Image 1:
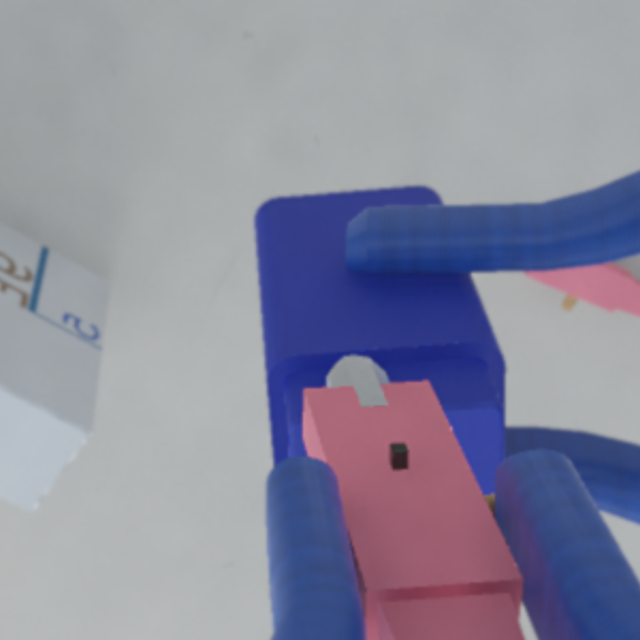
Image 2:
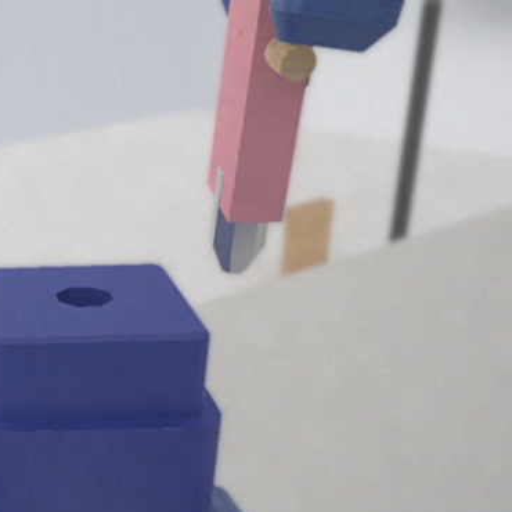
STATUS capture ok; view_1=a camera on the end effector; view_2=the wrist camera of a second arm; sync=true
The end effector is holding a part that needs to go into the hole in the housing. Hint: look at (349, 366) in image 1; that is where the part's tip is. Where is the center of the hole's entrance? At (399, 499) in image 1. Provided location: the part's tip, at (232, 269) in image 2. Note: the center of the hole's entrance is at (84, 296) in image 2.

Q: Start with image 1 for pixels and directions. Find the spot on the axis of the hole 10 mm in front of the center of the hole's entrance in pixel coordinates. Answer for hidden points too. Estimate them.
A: (416, 579)
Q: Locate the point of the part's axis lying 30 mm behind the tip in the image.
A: (448, 627)
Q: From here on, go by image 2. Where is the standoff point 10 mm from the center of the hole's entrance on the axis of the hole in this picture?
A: (88, 182)
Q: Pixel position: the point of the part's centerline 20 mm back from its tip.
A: (267, 36)
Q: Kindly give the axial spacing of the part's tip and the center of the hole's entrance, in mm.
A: 0.8 mm
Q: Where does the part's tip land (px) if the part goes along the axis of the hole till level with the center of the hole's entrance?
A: (231, 278)
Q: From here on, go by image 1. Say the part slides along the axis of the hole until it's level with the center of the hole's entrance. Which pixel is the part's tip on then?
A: (348, 361)
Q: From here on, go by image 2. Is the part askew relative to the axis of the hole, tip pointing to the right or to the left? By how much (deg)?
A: Left, 2°
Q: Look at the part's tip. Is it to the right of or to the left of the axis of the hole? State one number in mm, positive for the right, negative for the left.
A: 12.3
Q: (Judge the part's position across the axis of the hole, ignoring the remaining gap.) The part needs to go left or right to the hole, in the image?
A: Left
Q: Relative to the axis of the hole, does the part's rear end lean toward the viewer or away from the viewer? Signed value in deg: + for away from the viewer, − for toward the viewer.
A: -5
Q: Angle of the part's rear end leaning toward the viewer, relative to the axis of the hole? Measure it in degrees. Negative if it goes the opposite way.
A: 5
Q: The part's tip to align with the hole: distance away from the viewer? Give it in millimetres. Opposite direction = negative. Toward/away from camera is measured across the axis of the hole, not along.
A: -6.8
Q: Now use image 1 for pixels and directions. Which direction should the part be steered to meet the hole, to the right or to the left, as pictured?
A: It should be steered to the right.
